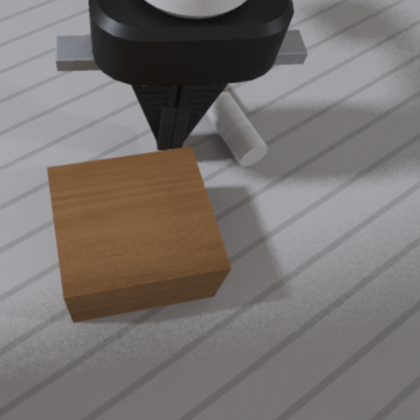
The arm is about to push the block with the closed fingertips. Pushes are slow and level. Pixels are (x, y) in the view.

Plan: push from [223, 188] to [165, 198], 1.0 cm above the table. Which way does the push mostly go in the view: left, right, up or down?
left

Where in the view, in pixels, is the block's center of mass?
[132, 233]

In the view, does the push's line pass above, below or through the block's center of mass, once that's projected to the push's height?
Above it

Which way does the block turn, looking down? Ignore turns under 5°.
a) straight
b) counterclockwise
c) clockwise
b
